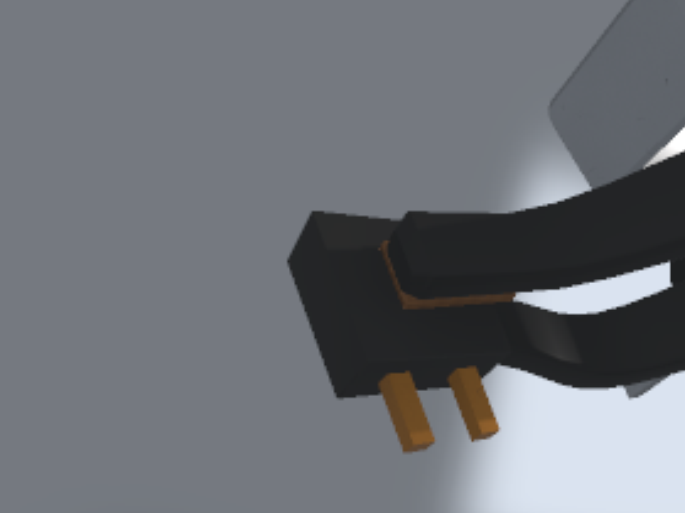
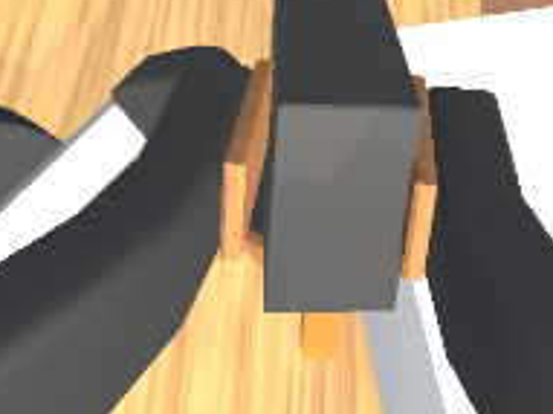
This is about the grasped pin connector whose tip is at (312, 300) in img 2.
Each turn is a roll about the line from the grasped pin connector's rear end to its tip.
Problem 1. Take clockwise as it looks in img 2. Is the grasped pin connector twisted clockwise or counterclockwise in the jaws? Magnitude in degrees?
8 deg counterclockwise
